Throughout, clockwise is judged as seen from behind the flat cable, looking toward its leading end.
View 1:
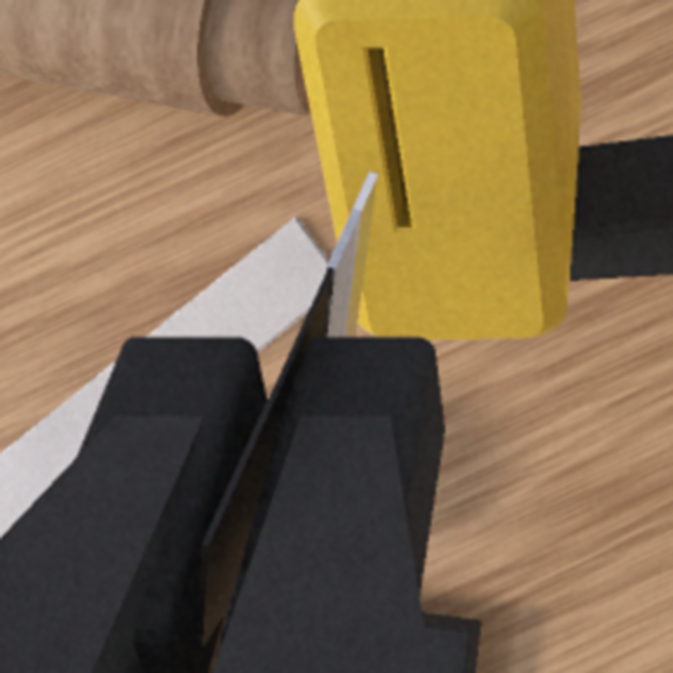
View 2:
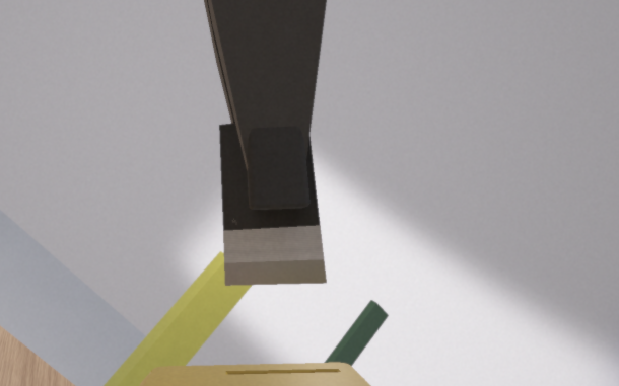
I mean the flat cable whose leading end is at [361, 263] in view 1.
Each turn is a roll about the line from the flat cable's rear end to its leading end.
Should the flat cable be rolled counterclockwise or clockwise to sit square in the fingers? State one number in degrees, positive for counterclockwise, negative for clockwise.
12.3
